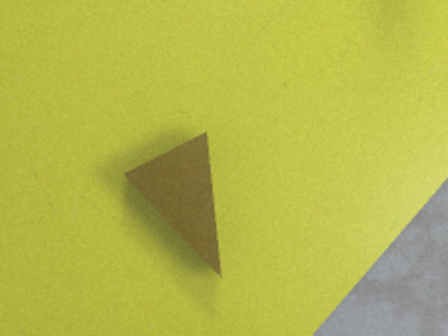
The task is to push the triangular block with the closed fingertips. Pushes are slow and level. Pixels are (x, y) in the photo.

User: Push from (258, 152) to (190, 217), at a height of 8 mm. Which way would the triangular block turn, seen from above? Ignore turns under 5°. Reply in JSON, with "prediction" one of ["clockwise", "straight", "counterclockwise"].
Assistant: {"prediction": "clockwise"}
